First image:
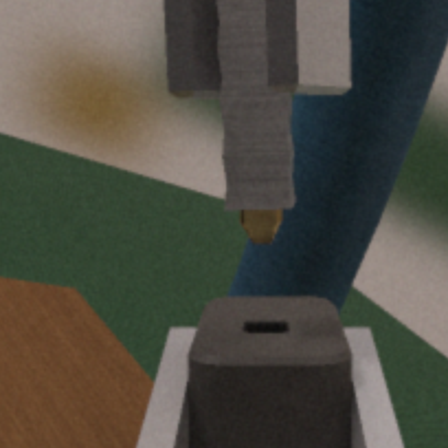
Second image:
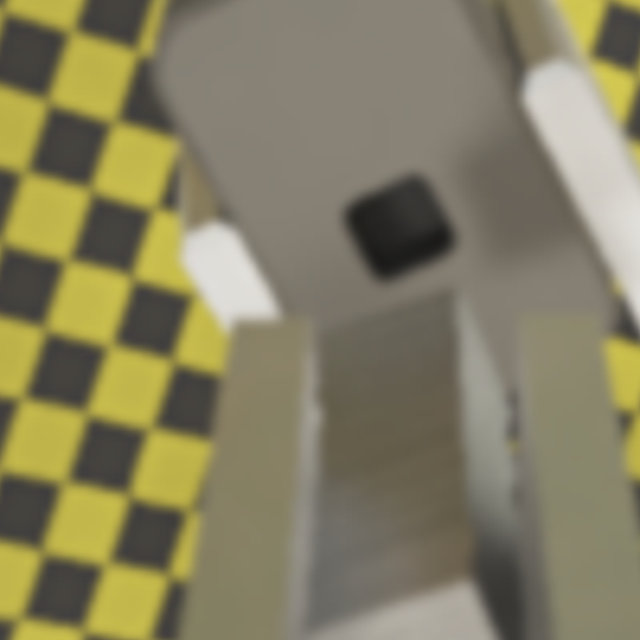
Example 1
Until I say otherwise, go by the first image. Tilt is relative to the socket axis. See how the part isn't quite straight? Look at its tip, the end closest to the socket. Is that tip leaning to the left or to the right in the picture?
Right

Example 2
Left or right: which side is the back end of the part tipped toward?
Left

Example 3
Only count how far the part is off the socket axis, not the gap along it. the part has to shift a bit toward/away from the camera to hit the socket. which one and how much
away, 2.1 mm

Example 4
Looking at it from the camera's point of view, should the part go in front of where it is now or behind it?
behind

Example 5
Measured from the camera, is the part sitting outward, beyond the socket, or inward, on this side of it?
Inward
